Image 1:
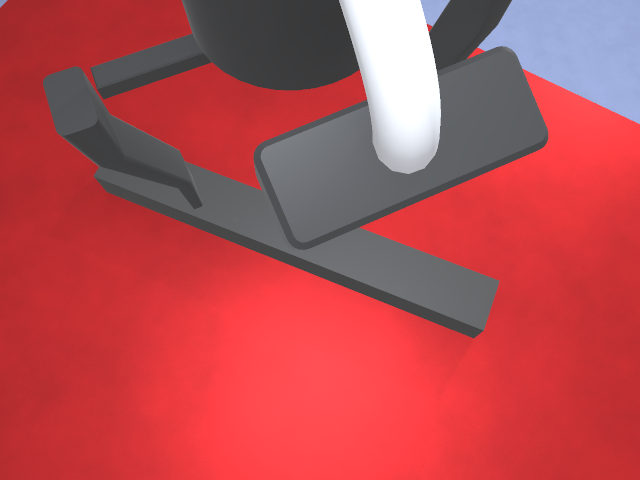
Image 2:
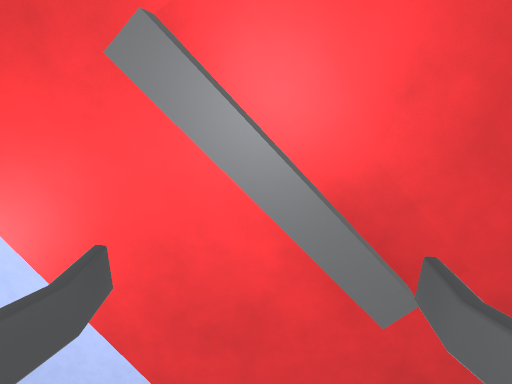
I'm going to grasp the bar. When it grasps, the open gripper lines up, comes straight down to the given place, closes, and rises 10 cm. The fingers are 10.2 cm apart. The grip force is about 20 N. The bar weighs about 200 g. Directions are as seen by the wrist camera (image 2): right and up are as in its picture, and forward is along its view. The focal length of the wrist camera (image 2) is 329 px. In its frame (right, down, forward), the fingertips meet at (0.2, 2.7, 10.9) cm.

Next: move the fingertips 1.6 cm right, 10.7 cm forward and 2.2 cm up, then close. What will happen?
The fingers miss it, and close on air.

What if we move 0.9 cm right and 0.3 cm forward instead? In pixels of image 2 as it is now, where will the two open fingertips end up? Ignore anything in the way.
(139, 266) and (441, 277)

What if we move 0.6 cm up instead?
(110, 251) and (418, 262)
